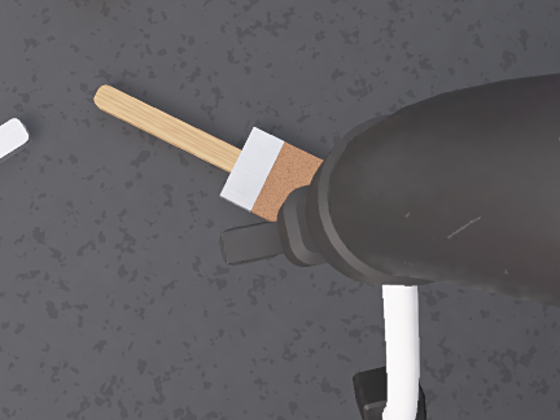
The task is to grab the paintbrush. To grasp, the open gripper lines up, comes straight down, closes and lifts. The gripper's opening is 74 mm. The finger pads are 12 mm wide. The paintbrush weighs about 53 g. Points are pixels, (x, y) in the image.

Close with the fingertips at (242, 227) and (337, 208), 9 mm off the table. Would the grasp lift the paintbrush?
No
